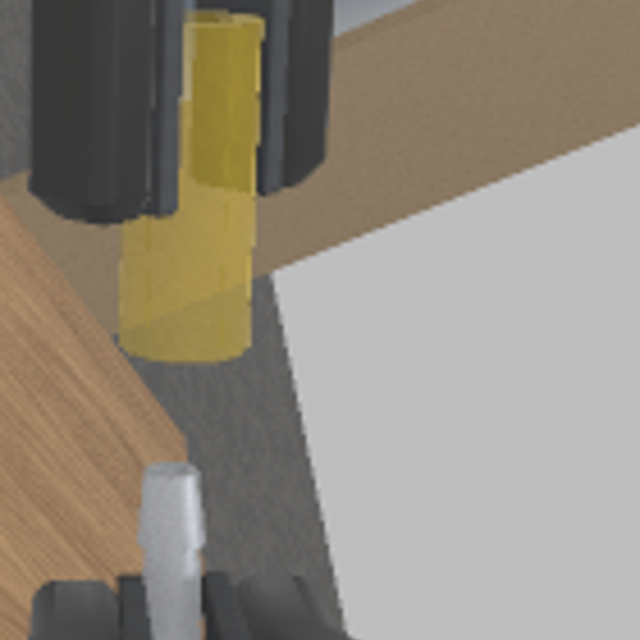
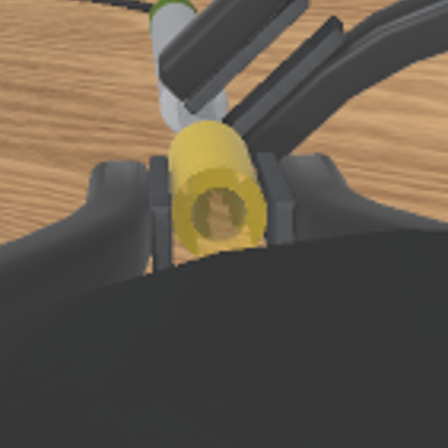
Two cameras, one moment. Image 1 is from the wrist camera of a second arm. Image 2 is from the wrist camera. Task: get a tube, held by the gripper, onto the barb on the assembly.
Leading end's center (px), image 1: (182, 346)
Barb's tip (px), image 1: (170, 470)
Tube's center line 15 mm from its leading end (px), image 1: (189, 165)
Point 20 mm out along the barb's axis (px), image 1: (167, 236)
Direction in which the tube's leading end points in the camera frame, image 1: [-0.02, 0.96, 0.28]
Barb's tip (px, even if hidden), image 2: (205, 148)
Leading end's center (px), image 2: (207, 160)
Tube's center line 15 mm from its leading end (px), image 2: (213, 188)
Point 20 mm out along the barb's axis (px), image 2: (215, 189)
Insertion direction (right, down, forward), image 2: [-0.03, -0.12, 0.99]
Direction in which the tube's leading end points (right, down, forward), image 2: [-0.01, -0.07, 1.00]
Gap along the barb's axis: 10.9 mm
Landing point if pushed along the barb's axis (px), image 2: (202, 139)
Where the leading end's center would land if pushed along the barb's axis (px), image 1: (184, 472)
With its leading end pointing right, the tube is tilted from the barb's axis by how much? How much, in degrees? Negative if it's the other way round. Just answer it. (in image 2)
0
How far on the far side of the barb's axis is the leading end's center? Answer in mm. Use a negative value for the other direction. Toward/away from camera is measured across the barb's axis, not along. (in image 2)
-1.3
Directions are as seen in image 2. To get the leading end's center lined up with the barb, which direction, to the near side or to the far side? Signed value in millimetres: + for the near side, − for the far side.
-1.3
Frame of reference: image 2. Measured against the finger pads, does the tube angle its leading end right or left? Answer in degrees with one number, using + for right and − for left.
0
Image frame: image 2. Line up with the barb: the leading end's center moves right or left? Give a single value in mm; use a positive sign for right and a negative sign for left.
0.0
